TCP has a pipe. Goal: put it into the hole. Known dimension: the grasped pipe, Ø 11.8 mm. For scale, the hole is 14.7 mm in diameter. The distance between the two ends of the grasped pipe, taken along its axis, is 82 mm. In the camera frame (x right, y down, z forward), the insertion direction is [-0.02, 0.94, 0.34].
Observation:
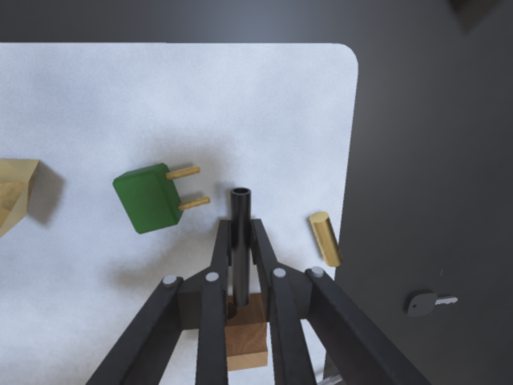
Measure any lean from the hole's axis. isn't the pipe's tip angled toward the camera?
no

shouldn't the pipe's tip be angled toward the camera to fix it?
yes

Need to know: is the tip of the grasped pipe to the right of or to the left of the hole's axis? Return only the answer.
right

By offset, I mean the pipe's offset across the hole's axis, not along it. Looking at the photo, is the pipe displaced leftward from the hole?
No

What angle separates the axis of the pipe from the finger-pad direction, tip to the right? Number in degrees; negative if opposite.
0

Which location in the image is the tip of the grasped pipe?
(241, 299)

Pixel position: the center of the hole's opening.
(227, 310)

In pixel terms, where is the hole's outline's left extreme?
(216, 310)

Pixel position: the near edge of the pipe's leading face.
(241, 307)

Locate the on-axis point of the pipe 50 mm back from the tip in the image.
(241, 239)

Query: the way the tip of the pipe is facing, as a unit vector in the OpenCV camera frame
[-0.02, 0.93, 0.37]

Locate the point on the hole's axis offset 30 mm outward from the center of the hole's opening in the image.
(225, 276)

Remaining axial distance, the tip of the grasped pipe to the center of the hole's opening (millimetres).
8.9 mm

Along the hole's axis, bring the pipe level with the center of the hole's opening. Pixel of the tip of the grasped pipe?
(241, 309)

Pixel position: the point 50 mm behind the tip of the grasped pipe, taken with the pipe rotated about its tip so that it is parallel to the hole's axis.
(240, 237)
